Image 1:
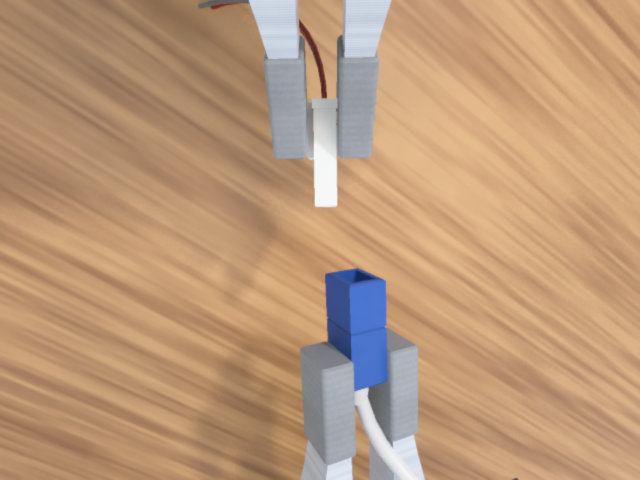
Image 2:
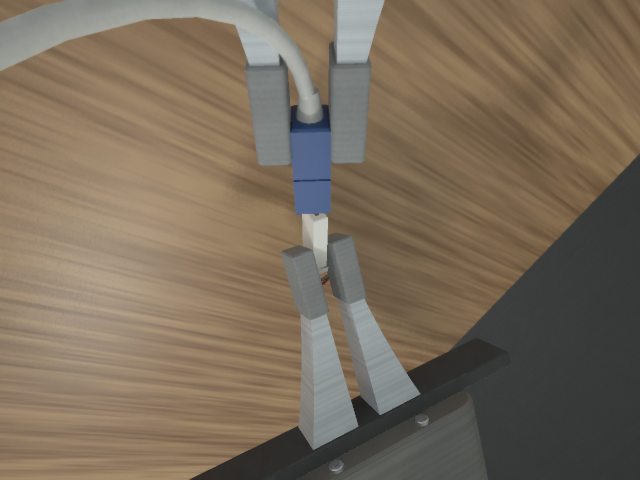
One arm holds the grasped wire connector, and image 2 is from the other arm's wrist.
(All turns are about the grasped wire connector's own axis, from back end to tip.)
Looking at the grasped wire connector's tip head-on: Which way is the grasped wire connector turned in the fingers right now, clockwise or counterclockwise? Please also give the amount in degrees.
0°
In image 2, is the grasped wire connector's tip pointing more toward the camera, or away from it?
toward
